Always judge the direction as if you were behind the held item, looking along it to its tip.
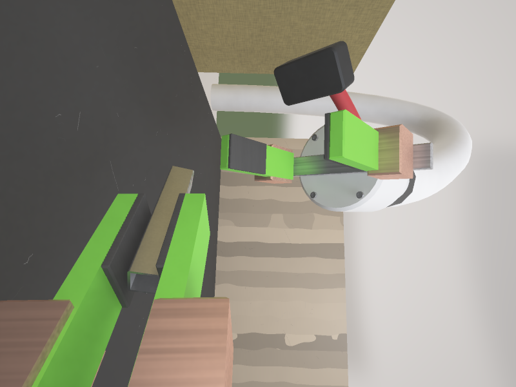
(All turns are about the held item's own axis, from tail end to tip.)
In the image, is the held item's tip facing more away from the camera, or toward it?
Away
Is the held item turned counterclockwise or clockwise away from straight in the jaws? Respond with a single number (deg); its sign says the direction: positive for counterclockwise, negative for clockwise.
-15
